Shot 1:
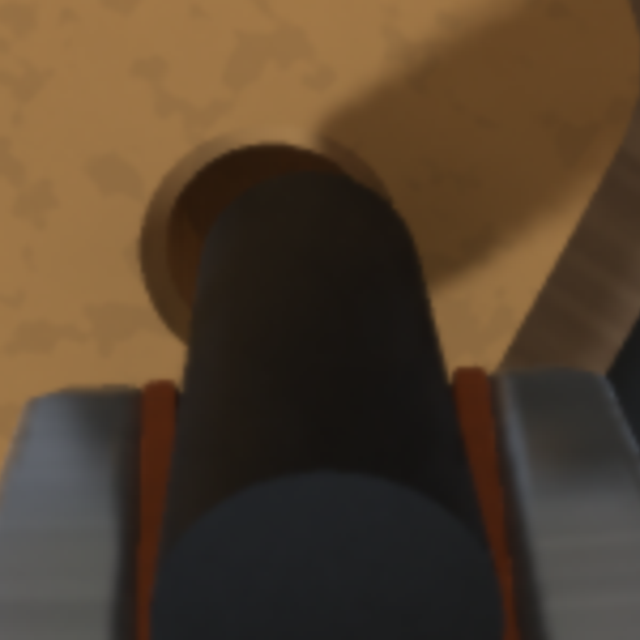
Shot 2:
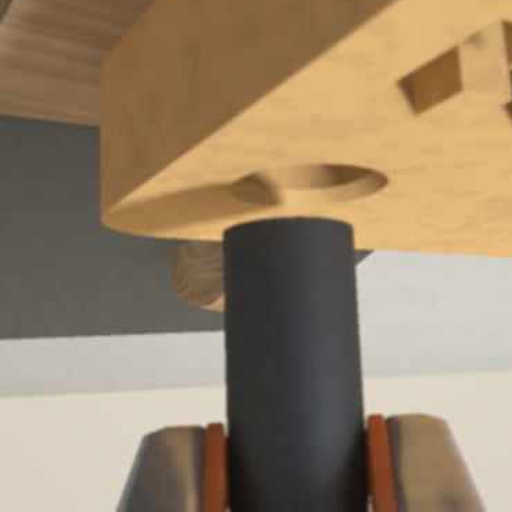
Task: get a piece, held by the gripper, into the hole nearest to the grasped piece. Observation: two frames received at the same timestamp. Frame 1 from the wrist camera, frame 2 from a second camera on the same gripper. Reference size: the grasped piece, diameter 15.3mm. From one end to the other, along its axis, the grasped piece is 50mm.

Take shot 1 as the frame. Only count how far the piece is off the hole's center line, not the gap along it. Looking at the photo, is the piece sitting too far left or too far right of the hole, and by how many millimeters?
Too far right, 2.7 mm
